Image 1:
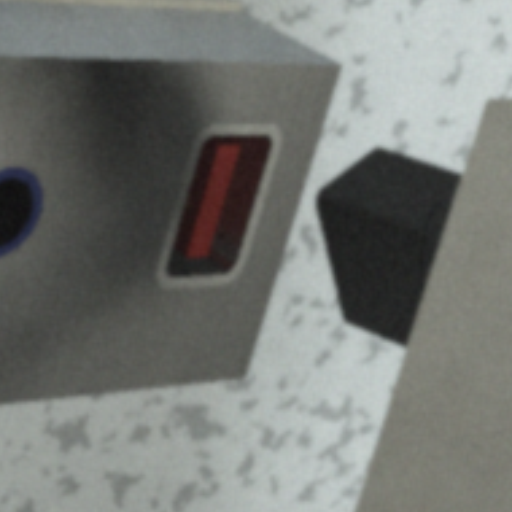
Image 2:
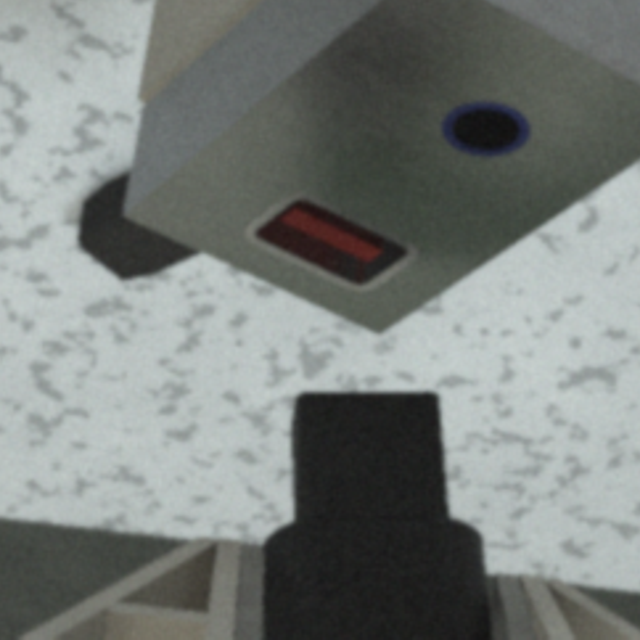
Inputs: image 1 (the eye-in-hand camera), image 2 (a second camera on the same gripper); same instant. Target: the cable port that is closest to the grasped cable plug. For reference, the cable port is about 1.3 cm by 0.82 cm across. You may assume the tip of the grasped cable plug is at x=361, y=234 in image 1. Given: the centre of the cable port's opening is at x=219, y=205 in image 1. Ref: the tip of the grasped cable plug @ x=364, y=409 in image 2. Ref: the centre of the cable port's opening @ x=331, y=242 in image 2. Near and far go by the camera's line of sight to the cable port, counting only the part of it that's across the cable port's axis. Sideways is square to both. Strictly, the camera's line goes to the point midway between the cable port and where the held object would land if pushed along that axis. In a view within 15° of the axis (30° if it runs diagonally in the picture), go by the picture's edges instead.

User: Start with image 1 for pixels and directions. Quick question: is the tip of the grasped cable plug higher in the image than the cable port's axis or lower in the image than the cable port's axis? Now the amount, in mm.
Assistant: higher, 4.1 mm

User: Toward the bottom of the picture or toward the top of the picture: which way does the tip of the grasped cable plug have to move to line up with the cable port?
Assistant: down

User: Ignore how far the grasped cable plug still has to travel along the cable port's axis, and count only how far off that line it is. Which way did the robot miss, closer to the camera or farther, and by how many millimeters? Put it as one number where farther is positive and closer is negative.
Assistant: -2.4 mm

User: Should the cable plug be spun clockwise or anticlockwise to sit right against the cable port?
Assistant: clockwise

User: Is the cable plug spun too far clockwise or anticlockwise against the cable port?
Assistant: anticlockwise
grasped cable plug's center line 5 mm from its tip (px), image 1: x=410, y=253
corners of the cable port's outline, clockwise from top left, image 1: x=204, y=134, x=275, y=133, x=233, y=273, x=162, y=278
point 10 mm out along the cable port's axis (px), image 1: x=299, y=257
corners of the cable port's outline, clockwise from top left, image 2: x=249, y=234, x=299, y=195, x=413, y=251, x=361, y=287
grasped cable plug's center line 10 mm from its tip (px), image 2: x=370, y=519
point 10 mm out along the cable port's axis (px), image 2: x=322, y=336
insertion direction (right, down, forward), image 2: [0.08, -0.70, 0.71]
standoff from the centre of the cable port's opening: 15.7 mm
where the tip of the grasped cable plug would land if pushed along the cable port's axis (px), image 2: x=375, y=259
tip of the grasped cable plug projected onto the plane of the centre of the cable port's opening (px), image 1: x=229, y=154

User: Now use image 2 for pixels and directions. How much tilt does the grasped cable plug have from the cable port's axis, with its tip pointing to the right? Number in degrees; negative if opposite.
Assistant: -7

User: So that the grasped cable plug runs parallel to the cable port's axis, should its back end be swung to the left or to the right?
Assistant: left
